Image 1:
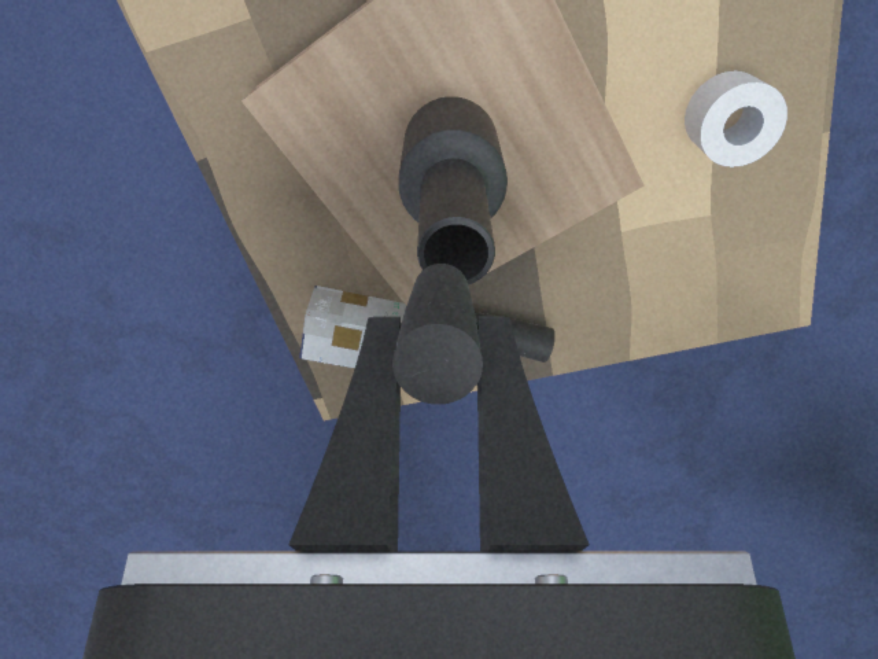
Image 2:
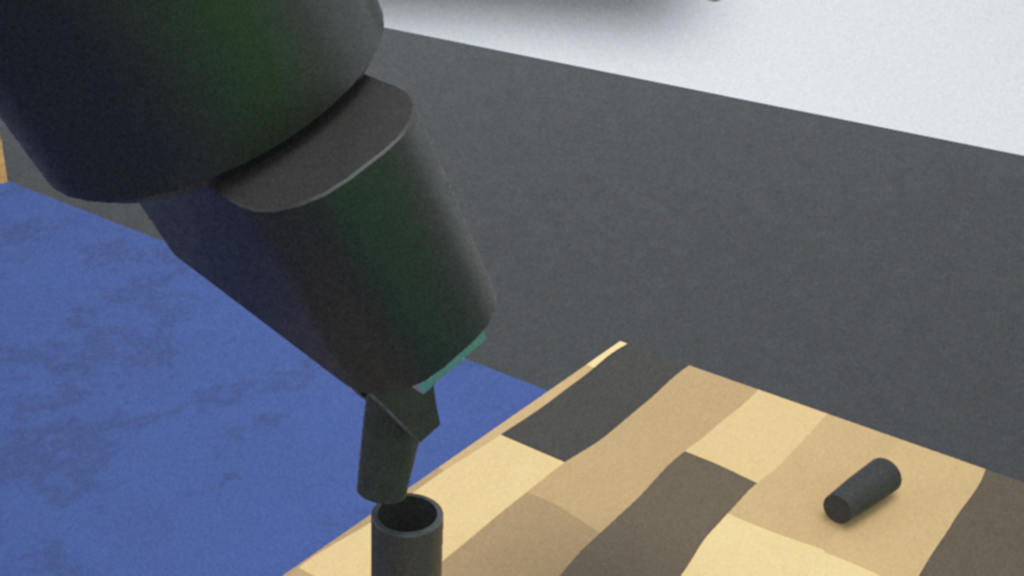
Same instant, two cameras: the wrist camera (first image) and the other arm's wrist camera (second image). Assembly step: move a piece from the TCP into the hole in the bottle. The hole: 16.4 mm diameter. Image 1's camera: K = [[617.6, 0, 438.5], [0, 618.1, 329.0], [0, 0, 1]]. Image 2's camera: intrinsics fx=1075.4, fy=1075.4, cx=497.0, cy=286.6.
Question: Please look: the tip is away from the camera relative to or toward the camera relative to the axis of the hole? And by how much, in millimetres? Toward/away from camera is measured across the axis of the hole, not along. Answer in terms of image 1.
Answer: Away, 5.8 mm

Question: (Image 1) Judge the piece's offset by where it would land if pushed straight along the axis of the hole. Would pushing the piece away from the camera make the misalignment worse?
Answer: Yes

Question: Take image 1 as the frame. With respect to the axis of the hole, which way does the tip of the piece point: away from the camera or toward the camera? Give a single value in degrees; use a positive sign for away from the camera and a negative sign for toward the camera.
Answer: 11.1

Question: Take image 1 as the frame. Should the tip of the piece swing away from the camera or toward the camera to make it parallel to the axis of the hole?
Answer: Toward

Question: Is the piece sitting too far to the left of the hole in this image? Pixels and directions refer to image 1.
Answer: Yes

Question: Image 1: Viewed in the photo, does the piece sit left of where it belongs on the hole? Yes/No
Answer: Yes
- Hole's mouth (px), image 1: (456, 254)
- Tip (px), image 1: (441, 289)
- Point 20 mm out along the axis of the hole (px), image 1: (458, 295)
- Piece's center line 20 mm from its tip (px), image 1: (439, 320)
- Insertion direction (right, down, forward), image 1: [0.00, -0.57, 0.82]
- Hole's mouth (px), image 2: (407, 513)
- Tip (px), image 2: (381, 491)
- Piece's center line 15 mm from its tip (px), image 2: (390, 441)
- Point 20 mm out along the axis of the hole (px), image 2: (408, 451)
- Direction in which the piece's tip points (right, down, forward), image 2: [-0.18, 0.94, 0.28]
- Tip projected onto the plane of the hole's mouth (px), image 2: (381, 514)
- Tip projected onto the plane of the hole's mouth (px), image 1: (441, 274)
